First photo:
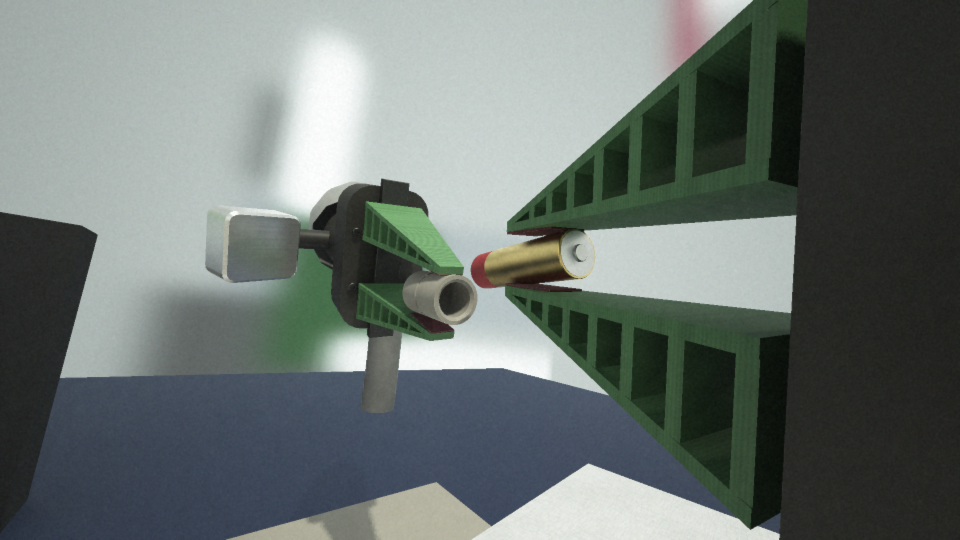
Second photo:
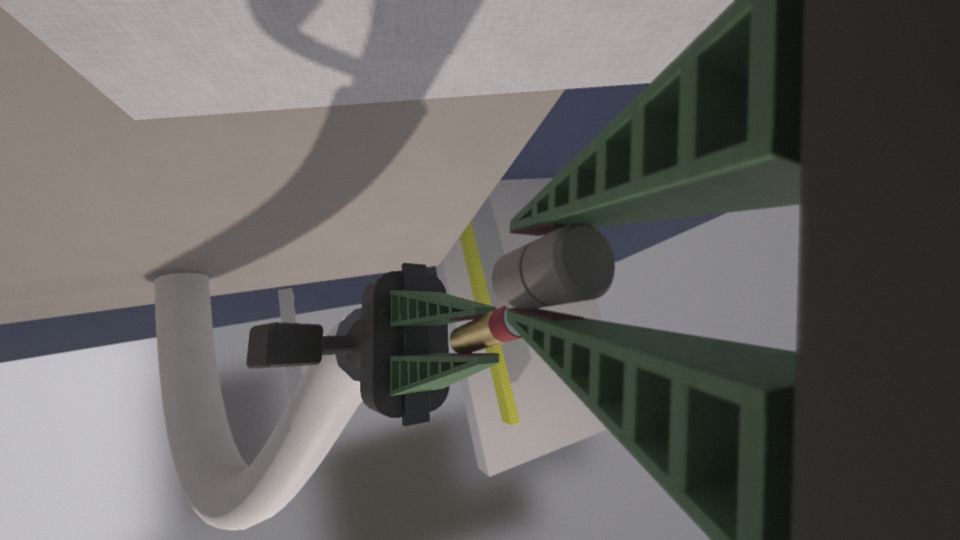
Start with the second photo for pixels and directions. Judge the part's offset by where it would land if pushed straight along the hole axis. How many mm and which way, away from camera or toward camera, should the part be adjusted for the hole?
3.8 mm toward the camera.
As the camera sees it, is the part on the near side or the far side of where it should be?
the far side
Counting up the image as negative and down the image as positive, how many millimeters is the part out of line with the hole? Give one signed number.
+13.9 mm
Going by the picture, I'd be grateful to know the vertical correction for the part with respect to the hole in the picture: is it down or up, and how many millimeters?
Up, 13.9 mm
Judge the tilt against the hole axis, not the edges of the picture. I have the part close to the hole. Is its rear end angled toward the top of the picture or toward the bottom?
Bottom
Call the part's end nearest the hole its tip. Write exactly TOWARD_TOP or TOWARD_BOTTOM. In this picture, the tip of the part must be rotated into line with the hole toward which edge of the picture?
TOWARD_BOTTOM
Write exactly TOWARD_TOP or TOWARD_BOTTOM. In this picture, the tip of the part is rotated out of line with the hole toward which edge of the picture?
TOWARD_TOP
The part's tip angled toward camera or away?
away
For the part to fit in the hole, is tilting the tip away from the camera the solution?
No
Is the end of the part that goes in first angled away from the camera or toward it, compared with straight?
away
